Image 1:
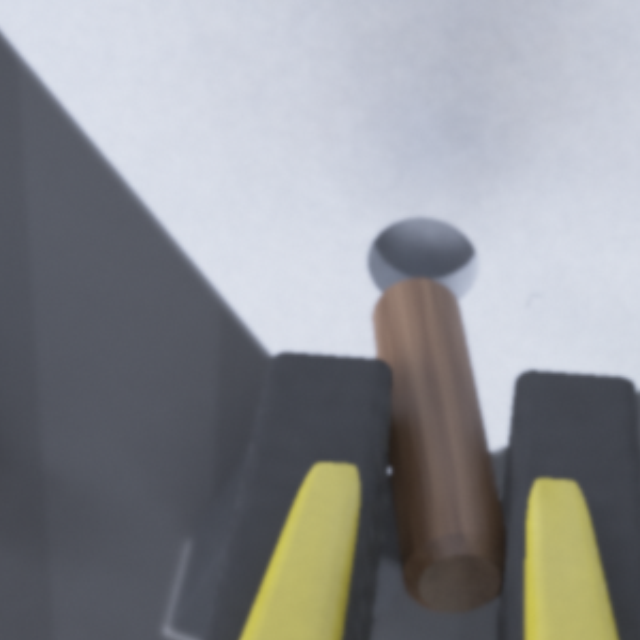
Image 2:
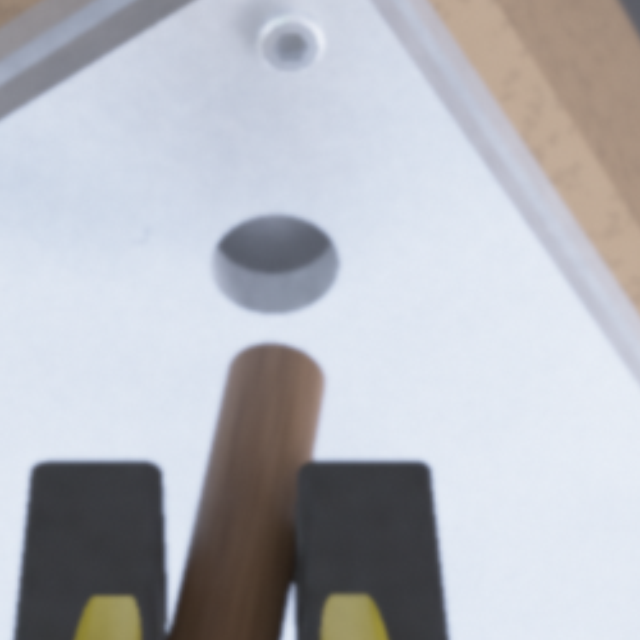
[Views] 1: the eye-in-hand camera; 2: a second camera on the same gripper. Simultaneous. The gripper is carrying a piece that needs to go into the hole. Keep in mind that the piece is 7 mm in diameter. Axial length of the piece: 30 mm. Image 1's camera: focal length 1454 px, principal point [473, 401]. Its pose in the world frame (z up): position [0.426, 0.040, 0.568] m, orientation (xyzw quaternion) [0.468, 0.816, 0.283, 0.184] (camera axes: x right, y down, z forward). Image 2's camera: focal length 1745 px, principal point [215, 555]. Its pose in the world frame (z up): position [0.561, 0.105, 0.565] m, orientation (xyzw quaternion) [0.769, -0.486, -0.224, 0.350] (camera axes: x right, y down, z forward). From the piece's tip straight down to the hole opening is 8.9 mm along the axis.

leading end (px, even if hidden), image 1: [415, 309]
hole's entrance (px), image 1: [422, 264]
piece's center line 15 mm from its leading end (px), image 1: [435, 431]
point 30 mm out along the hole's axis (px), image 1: [395, 515]
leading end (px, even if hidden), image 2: [278, 369]
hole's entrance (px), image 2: [275, 266]
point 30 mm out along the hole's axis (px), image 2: [283, 585]
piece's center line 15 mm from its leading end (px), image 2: [246, 532]
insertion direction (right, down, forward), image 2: [0.00, -0.76, 0.65]
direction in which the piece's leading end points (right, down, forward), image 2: [0.16, -0.77, 0.62]
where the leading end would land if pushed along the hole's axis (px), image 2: [276, 285]
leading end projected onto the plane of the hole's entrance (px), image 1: [422, 246]
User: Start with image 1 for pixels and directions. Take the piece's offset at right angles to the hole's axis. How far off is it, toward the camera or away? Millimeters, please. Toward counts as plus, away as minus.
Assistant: +2 mm
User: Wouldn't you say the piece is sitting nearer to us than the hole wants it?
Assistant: Yes
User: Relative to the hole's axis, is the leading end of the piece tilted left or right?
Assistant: left
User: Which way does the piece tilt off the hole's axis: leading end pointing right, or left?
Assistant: left
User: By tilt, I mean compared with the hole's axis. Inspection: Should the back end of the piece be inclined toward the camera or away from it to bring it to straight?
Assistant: The back end should be inclined 2° away from the camera.
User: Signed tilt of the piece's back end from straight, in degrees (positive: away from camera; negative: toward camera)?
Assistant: -2°
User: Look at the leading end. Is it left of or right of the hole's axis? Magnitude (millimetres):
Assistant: 0 mm
